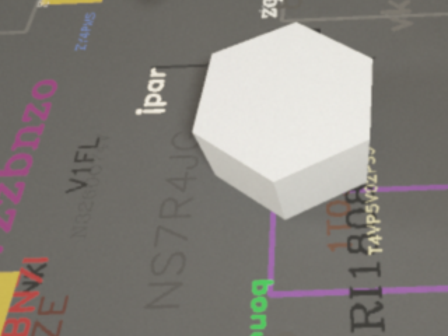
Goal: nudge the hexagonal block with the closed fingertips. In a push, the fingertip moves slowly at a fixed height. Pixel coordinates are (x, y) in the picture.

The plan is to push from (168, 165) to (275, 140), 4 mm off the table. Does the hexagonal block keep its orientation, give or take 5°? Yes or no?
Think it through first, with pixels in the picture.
In the picture, it goes mostly right.
The center of mass is at (290, 119). Projected to the push's height, it's at (294, 136).
The push's line passes through the center of mass.
Pushing right, through the center of mass, slides it with almost no turn.
Answer: Yes
